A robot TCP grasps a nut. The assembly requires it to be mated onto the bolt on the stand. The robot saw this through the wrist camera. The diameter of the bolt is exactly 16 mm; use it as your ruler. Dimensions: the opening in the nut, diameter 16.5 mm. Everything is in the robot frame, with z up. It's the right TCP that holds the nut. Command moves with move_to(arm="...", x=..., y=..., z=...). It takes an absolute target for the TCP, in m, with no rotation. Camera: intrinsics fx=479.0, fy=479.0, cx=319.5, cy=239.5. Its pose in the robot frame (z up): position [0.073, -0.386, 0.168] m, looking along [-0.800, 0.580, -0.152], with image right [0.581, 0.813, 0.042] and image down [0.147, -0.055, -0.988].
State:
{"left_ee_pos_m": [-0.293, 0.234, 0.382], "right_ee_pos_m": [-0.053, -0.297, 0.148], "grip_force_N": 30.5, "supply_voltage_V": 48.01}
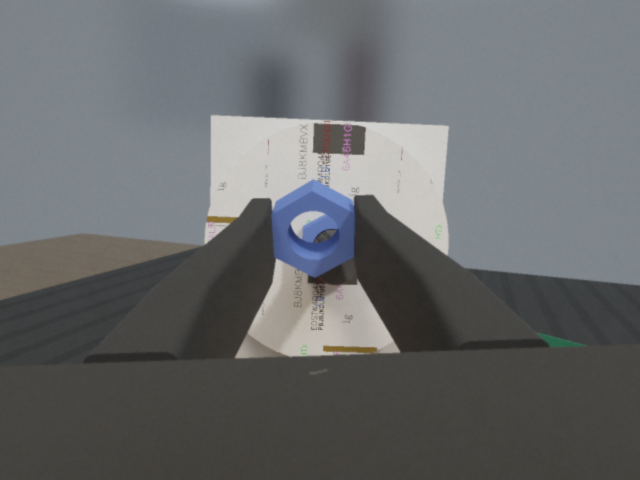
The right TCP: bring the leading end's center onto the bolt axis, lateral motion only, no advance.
move_to(arm="right", x=-0.048, y=-0.290, z=0.132)
